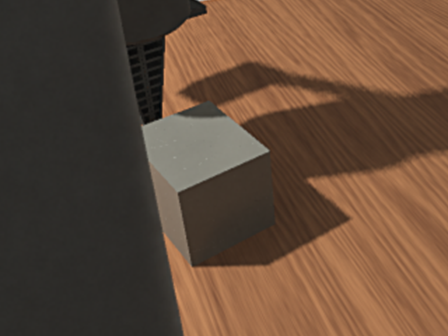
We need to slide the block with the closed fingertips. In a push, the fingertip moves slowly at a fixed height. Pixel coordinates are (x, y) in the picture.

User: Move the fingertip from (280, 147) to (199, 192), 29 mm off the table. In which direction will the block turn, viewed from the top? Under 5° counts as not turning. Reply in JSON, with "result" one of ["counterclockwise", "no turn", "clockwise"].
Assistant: {"result": "clockwise"}

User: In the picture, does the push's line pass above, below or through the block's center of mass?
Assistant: Below it

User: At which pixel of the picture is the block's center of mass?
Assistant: (201, 179)
